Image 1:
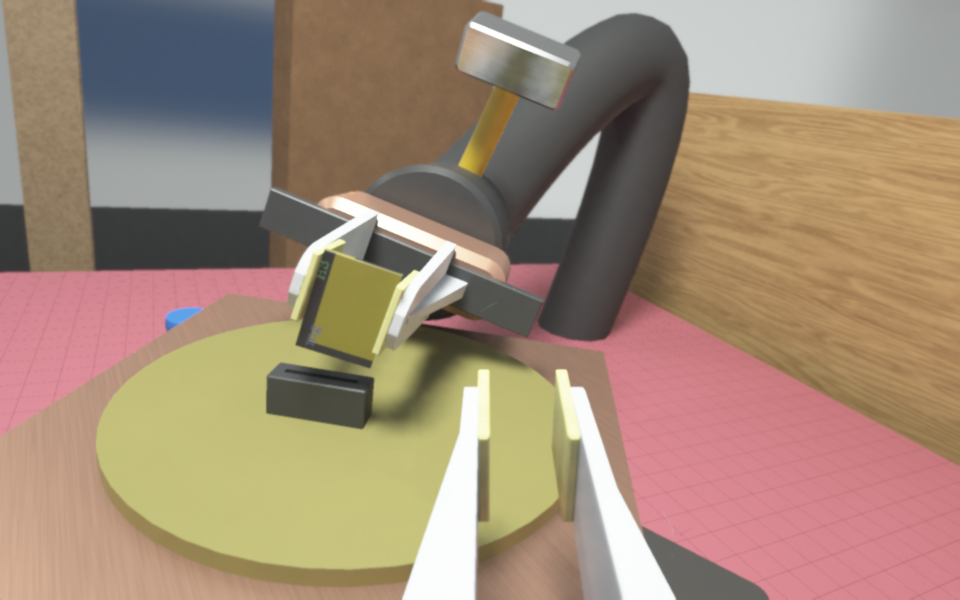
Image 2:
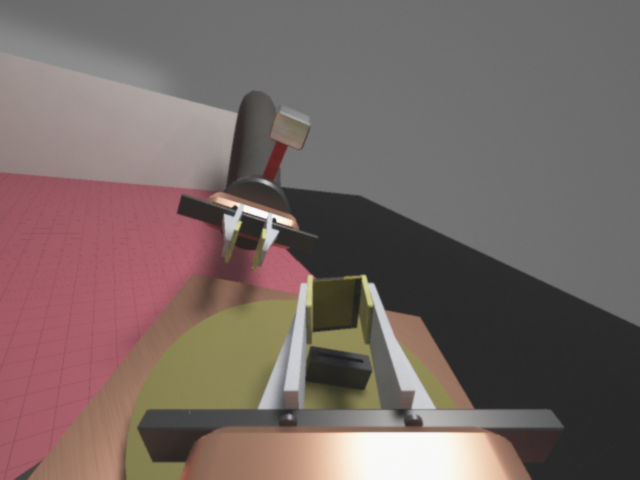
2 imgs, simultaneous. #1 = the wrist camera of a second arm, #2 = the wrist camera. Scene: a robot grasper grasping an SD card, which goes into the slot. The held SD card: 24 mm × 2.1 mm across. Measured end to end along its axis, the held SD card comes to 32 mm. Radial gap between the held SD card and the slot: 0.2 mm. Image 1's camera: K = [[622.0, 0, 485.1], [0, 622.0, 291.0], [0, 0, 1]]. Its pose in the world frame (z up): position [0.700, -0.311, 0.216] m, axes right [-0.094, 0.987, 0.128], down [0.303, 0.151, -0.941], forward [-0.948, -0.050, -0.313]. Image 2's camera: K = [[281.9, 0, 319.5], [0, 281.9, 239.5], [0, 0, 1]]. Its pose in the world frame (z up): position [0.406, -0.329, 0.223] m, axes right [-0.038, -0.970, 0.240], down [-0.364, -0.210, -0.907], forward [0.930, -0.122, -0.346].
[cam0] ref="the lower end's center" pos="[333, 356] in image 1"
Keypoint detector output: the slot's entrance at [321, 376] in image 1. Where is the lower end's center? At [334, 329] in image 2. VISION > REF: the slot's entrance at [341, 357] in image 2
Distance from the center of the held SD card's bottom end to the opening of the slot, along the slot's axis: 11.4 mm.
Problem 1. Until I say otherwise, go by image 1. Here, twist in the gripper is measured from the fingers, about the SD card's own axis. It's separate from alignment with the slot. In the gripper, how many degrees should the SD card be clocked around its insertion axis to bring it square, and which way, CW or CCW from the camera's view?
9° CW
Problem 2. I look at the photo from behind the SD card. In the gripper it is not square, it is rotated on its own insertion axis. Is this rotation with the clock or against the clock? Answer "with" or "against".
against
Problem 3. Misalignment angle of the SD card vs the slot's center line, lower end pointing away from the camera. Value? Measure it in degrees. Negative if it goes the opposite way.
0
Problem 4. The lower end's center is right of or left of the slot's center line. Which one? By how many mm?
Right, 3.4 mm
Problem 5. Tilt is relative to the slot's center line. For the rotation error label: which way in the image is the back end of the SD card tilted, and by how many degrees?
Right, 13°
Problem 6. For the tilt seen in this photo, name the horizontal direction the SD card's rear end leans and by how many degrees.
Right, 13°
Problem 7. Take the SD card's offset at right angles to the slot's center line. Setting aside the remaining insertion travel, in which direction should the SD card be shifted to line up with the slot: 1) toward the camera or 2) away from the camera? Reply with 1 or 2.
2
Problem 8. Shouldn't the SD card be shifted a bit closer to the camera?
No
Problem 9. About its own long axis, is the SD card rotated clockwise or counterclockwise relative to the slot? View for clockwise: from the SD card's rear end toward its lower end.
Counterclockwise
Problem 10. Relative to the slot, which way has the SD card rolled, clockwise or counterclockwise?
Counterclockwise
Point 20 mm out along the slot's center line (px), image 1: [324, 319]
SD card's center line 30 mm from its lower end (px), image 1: [362, 267]
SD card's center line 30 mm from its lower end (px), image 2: [337, 281]
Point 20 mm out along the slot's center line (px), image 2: [351, 327]
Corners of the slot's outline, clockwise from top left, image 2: [318, 352], [362, 359], [363, 363], [318, 355]
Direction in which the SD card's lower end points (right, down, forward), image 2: [-0.03, 0.90, 0.43]
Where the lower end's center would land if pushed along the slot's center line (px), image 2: [329, 345]
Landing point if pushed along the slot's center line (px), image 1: [331, 389]
